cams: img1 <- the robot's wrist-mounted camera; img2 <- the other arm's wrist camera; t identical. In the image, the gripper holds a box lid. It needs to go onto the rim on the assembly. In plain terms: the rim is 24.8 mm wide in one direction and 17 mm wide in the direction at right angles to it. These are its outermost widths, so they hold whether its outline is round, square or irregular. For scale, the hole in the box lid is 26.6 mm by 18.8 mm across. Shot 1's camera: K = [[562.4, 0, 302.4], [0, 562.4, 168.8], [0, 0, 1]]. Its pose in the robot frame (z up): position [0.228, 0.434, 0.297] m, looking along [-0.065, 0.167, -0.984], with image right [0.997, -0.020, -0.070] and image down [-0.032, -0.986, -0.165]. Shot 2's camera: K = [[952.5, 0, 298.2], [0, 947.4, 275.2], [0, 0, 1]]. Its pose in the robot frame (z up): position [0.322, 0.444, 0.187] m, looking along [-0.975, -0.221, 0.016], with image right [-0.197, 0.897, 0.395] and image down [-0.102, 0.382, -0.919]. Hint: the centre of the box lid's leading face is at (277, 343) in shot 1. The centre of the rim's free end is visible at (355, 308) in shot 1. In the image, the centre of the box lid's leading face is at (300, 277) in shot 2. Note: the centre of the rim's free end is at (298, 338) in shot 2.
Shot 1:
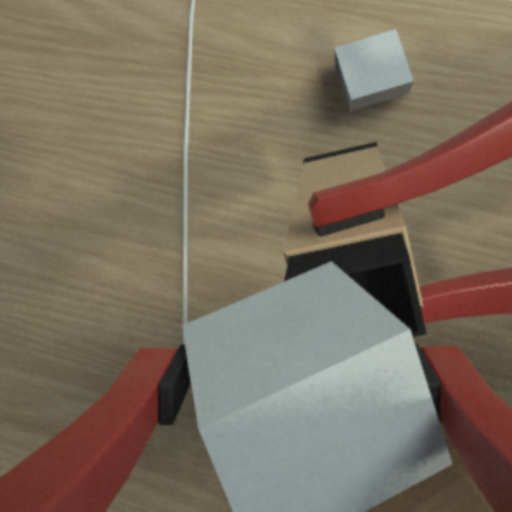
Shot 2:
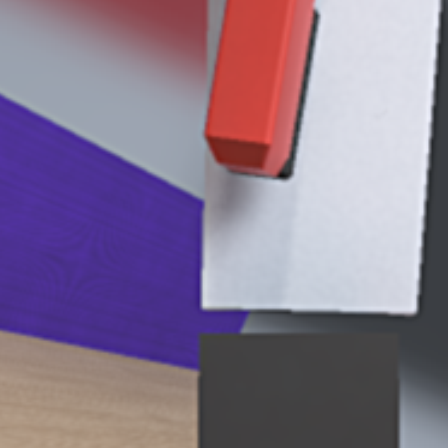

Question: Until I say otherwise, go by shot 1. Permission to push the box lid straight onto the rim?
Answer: No. Swing the box lid's rear end 18° left and 8° to the far side, pivoting on its leading end. Twist it 4° clockwise, as seen from its rear end. Shift the box lid 14.4 mm right and 4.1 mm to the near side. Then slide it straight on.

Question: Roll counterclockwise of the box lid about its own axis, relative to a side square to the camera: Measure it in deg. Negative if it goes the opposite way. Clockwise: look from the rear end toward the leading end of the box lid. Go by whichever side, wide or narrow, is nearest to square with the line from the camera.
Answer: -7

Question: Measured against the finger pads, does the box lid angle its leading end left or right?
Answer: left

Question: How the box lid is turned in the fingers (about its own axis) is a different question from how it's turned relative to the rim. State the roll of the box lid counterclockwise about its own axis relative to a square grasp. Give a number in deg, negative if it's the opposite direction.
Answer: 19
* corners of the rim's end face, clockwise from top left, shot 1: (283, 281), (409, 255), (426, 334), (304, 357)
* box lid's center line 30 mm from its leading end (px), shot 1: (327, 434)
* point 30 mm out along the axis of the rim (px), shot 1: (363, 409)
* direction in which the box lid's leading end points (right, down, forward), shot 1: [-0.27, -0.11, 0.96]
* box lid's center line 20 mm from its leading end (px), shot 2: (308, 101)
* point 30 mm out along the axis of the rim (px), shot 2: (298, 43)
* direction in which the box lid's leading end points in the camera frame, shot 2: [-0.04, 0.97, 0.24]
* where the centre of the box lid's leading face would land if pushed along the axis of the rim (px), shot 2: (300, 343)
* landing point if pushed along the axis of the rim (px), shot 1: (281, 322)

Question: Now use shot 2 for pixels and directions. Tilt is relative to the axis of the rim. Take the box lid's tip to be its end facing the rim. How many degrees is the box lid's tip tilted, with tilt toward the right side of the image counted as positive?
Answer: -3°
